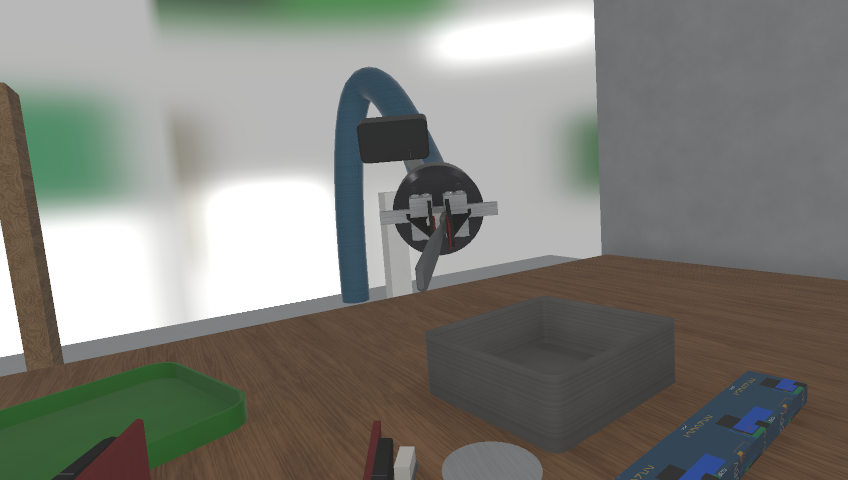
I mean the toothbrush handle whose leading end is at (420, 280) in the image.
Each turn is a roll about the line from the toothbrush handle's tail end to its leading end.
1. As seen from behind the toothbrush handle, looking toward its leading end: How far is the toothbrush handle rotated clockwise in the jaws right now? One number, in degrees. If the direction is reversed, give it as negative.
0
